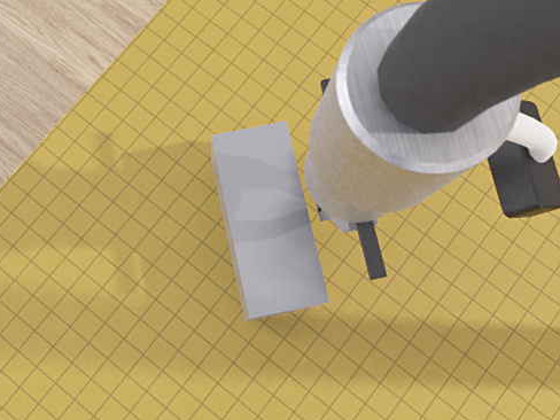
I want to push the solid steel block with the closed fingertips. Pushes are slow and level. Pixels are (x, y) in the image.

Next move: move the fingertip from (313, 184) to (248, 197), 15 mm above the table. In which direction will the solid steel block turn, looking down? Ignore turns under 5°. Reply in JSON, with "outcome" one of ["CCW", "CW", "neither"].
{"outcome": "CCW"}
